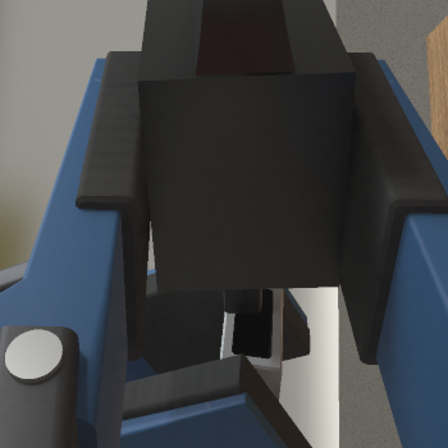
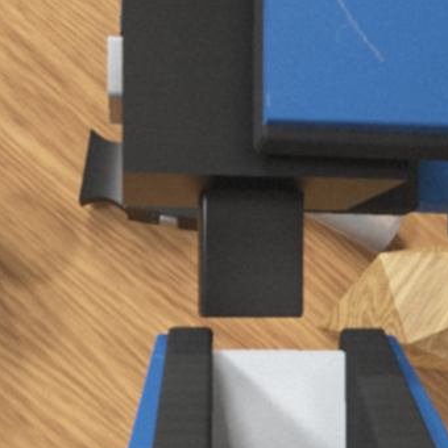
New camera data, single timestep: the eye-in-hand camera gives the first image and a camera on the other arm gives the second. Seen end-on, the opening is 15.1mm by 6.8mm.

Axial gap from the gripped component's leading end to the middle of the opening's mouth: 5 mm
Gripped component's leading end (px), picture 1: [239, 281]

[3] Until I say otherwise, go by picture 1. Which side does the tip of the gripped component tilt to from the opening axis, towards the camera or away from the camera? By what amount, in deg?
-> 0°
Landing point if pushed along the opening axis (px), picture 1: [238, 300]
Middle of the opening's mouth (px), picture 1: [253, 320]

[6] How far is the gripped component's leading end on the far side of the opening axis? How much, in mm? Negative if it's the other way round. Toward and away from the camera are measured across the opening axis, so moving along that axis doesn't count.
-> +4

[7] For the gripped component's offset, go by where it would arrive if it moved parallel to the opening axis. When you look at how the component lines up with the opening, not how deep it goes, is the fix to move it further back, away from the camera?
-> No

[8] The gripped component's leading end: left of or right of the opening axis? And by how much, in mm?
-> Left, 3 mm
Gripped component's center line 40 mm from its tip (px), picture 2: [250, 42]
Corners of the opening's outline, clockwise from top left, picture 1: [237, 285], [273, 289], [271, 359], [231, 353]
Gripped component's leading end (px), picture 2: [249, 317]

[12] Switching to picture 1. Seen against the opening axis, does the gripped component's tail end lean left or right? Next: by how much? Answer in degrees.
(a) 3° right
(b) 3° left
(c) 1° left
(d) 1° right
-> b
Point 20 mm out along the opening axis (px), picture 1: [260, 236]
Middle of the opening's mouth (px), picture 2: [275, 350]
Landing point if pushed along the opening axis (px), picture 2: [249, 350]

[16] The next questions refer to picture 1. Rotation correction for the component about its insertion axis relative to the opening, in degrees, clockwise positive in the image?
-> +8
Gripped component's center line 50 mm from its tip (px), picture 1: [235, 34]

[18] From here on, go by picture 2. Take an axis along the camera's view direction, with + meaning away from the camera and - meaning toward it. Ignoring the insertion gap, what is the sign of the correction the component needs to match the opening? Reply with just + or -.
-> +
